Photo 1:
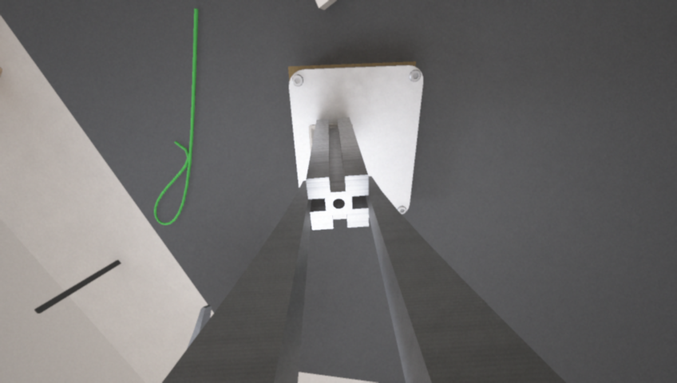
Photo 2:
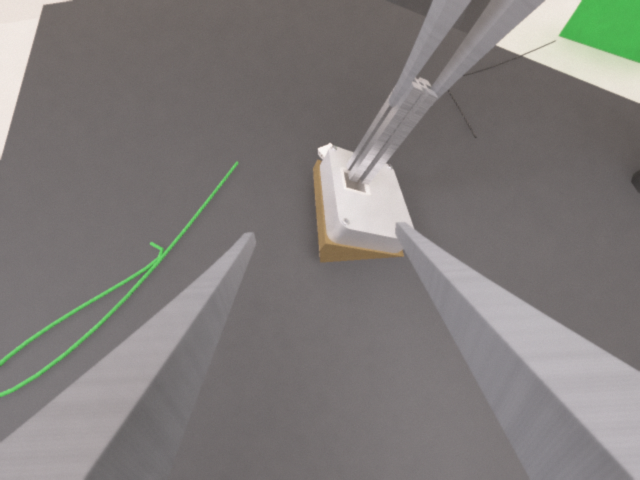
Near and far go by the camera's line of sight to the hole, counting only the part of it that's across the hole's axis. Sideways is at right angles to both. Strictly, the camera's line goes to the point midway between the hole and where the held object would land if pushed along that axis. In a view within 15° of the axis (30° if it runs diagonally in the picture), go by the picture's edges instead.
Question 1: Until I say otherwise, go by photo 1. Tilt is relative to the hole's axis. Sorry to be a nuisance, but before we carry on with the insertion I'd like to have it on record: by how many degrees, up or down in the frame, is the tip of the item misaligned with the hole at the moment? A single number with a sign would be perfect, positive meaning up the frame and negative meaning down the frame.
+2.1°
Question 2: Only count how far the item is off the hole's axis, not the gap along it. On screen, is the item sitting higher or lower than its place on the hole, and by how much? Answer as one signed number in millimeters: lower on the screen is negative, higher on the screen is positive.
+7.7 mm
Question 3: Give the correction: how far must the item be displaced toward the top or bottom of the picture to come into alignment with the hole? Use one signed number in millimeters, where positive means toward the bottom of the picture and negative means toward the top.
+7.7 mm
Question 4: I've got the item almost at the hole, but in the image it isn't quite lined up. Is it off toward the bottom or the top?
top
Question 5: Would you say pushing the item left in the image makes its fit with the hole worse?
No
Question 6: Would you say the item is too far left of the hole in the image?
No
